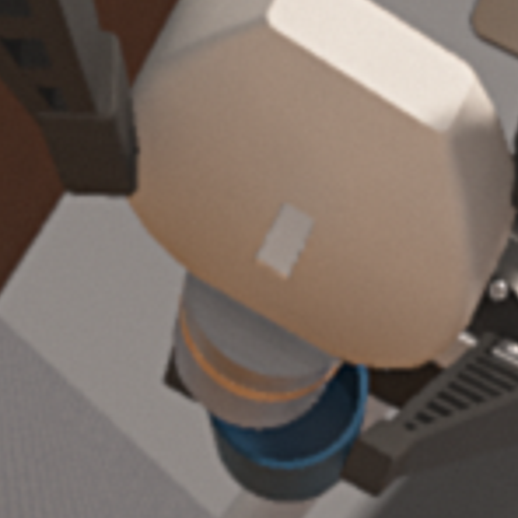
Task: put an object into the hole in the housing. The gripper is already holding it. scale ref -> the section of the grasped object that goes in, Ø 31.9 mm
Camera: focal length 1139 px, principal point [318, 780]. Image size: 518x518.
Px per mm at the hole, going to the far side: 4.6
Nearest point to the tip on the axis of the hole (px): [284, 356]
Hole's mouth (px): [285, 386]
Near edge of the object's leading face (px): [257, 426]
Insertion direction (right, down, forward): [-0.01, 0.02, 1.00]
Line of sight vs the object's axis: 24°
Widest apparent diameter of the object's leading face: 156 px
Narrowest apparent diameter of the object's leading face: 142 px
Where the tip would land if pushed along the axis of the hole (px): [255, 381]
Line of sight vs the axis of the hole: 20°
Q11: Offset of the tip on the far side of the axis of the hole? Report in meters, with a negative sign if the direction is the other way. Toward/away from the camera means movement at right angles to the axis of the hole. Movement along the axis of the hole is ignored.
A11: 0.002
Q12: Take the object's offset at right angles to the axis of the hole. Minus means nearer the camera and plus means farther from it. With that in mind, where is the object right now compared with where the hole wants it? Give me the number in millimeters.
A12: +2 mm
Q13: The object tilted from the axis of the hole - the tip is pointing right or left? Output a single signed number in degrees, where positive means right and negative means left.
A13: -12
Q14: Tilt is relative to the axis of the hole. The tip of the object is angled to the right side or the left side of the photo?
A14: It is angled to the left side.
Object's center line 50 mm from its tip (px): [302, 224]
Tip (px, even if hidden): [251, 351]
